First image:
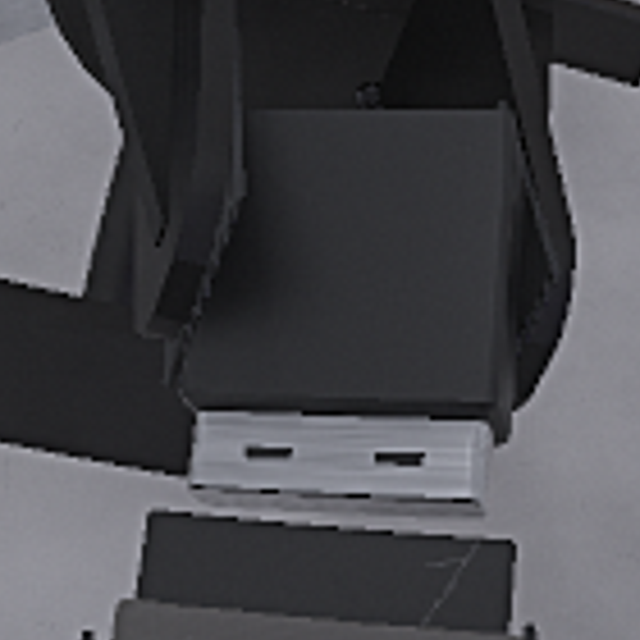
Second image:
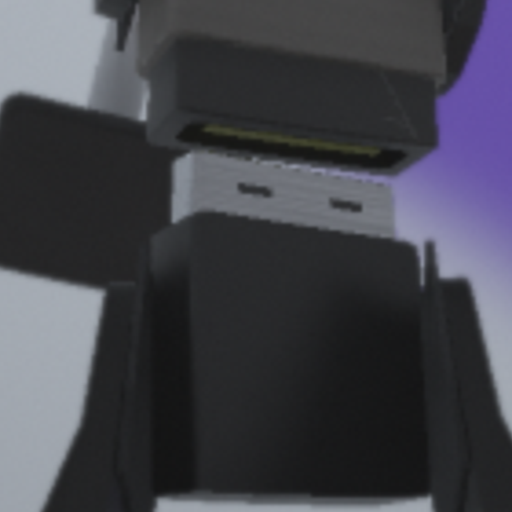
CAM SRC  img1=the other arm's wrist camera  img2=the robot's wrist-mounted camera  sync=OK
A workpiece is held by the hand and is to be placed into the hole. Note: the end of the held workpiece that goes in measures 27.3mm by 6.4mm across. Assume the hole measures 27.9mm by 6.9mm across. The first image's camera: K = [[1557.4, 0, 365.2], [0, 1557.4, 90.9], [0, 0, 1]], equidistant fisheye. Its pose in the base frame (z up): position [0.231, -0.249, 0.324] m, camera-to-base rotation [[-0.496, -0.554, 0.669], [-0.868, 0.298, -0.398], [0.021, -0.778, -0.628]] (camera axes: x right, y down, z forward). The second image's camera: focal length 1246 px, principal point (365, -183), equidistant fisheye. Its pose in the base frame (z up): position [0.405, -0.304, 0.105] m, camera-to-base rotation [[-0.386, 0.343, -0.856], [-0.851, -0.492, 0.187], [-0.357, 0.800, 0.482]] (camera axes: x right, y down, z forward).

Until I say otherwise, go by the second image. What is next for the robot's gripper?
Twist the workpiece 7° counterclockwise, as seen from its tail end. Move the workpiece 1 mm right and 2 mm to the near side. Then push it straight in.
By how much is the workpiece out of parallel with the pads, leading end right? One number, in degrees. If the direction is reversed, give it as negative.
0
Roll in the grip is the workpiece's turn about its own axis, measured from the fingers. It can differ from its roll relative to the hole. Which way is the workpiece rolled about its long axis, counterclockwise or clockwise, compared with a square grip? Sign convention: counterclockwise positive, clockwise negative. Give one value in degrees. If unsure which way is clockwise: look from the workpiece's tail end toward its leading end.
-30
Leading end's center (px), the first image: (335, 505)
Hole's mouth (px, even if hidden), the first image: (334, 541)
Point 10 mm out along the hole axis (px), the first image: (346, 438)
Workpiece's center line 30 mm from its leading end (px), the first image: (369, 209)
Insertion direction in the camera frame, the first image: [-0.10, 0.86, -0.50]
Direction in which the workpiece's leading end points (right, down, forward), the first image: [-0.10, 0.86, -0.50]
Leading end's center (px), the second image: (286, 176)
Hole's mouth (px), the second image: (294, 147)
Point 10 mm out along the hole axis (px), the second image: (295, 229)
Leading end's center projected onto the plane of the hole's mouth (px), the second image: (286, 153)
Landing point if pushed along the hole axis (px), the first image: (332, 535)
